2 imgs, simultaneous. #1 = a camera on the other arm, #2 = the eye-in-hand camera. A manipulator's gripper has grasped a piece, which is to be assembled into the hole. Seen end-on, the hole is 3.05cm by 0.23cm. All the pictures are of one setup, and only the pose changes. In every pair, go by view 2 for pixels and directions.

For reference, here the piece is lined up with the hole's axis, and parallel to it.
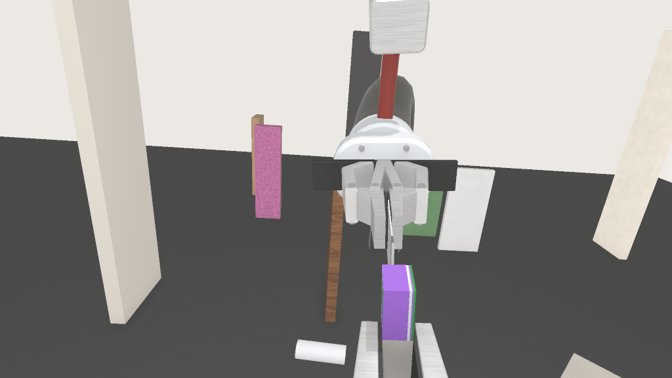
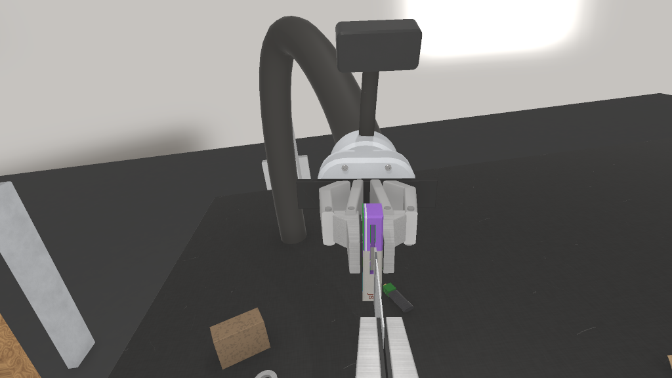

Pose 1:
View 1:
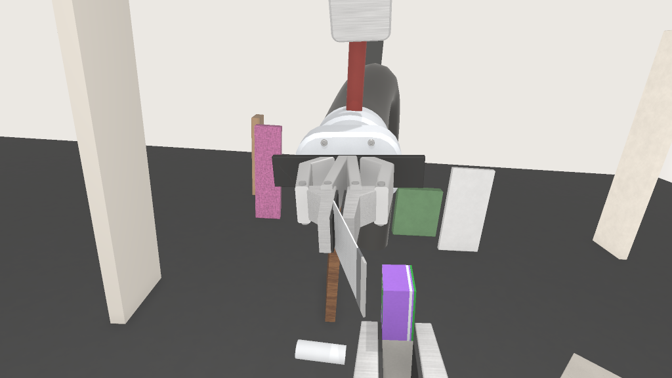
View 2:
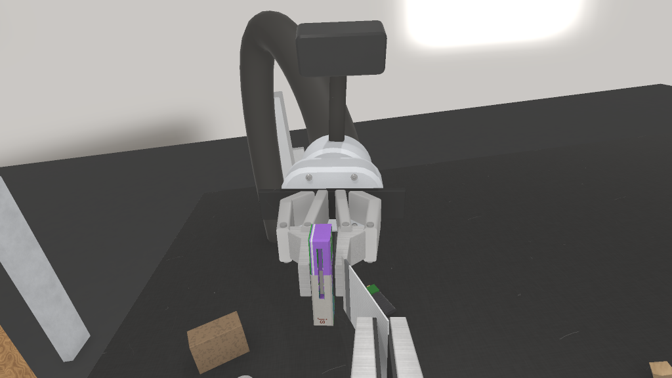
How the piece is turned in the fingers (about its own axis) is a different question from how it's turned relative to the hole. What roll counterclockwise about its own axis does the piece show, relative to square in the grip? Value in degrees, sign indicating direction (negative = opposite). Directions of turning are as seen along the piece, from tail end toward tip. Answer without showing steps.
1.2
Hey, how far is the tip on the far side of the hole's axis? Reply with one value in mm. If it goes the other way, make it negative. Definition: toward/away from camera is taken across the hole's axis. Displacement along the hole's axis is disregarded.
-2.7
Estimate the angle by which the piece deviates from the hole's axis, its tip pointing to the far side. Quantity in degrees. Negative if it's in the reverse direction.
8.7

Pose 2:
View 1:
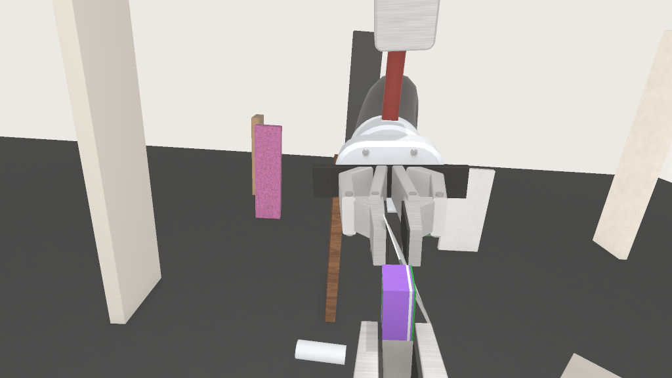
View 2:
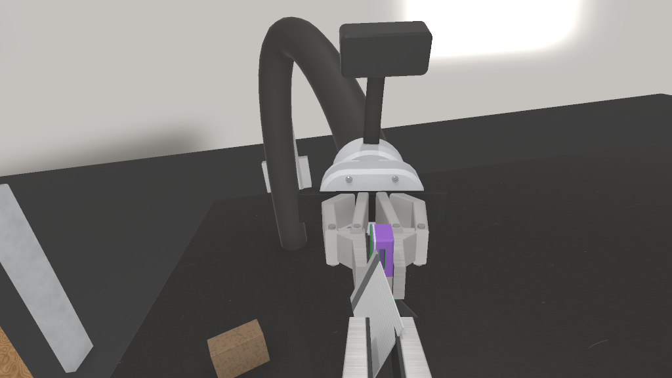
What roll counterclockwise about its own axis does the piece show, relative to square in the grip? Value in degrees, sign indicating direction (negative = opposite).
-24.1
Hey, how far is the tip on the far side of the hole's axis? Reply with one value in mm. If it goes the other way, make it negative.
-2.8

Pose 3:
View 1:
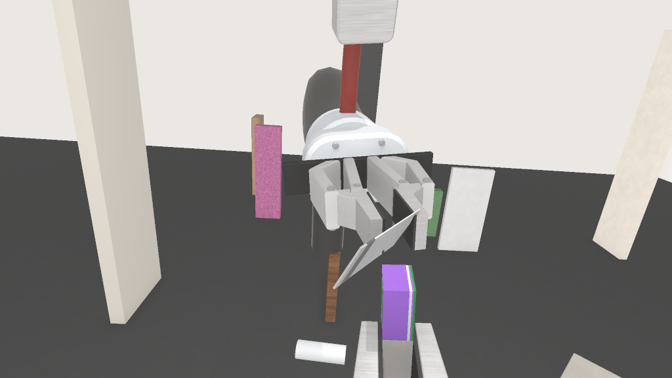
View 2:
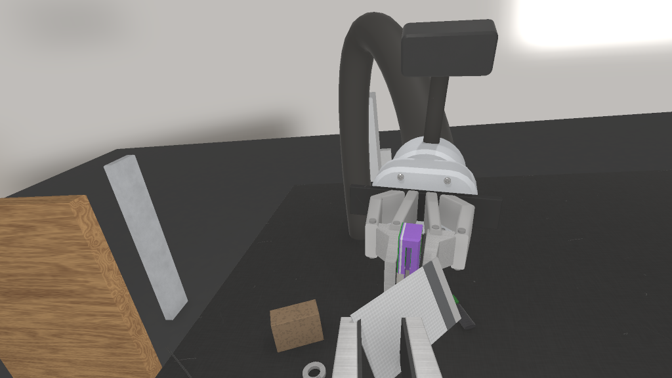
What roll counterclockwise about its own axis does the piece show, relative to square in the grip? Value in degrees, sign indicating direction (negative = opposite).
32.3
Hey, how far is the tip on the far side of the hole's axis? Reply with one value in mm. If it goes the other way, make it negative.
-7.4
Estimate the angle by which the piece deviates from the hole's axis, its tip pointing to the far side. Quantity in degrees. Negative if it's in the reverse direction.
-3.5
